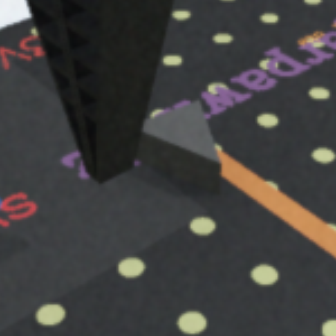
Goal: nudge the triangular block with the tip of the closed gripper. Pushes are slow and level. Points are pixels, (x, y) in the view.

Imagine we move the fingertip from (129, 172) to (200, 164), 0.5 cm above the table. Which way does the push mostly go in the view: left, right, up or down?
right

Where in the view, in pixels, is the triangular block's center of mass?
(183, 144)

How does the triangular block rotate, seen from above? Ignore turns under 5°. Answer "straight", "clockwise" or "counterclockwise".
counterclockwise
